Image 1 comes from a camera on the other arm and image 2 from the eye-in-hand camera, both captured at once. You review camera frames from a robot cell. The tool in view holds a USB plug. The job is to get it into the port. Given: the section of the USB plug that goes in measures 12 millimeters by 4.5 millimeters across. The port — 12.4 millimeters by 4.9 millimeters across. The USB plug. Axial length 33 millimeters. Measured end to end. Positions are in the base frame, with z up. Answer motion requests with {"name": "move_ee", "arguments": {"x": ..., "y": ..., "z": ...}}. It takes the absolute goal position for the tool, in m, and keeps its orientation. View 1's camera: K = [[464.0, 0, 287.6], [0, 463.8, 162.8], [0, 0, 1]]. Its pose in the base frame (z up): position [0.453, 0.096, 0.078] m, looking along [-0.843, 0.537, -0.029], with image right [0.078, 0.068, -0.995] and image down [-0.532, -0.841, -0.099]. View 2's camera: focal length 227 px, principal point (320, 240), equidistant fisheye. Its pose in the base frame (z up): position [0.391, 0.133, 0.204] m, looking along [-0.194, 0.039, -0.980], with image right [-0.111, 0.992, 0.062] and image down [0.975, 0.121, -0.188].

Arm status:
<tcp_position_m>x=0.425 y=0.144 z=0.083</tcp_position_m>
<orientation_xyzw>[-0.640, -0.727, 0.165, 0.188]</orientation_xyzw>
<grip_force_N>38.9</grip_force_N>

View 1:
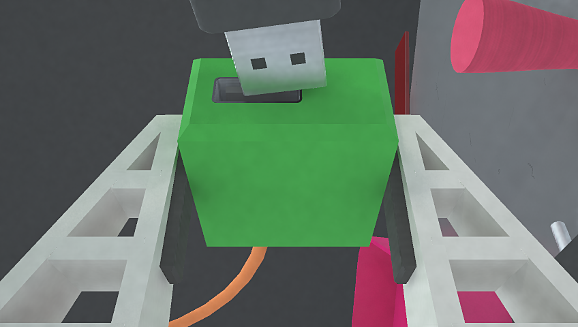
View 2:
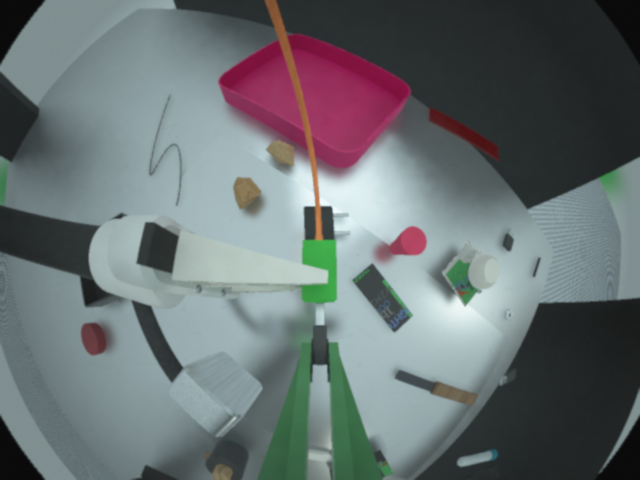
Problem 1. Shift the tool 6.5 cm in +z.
{"name": "move_ee", "arguments": {"x": 0.425, "y": 0.144, "z": 0.148}}
